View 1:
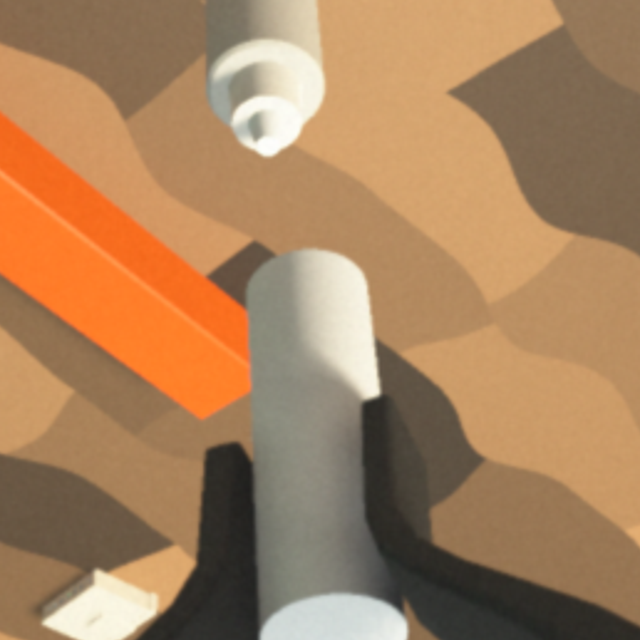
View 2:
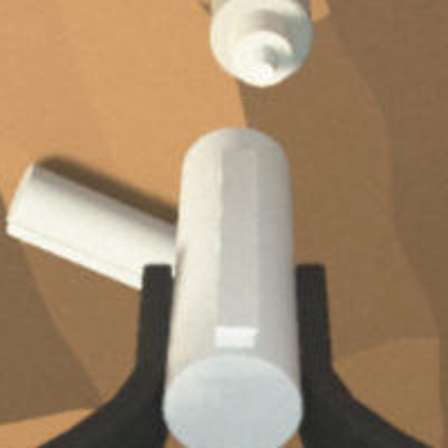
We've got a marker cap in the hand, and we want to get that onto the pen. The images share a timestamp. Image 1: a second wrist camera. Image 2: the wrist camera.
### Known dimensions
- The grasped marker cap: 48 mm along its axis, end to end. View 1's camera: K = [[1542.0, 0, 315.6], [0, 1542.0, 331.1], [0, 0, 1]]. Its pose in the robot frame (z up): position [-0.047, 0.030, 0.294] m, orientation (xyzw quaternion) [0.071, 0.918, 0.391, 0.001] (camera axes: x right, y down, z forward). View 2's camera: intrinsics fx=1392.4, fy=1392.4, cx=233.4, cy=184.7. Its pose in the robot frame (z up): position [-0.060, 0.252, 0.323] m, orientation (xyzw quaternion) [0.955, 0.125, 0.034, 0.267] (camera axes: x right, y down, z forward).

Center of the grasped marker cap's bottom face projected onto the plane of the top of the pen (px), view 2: [236, 73]
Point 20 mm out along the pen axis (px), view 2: [265, 137]
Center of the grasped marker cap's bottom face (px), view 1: [306, 292]
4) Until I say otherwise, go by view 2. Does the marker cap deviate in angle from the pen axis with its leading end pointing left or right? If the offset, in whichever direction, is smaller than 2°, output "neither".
neither
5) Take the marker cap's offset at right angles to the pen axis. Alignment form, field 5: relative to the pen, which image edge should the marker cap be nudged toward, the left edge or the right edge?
Right edge
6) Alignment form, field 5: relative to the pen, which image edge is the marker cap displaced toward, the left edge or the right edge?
Left edge
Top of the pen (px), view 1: [268, 146]
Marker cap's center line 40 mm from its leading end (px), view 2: [233, 359]
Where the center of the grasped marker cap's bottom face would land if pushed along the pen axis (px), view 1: [295, 135]
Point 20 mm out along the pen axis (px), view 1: [273, 247]
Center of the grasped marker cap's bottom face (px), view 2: [236, 173]
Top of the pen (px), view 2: [263, 72]
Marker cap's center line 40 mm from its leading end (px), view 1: [328, 566]
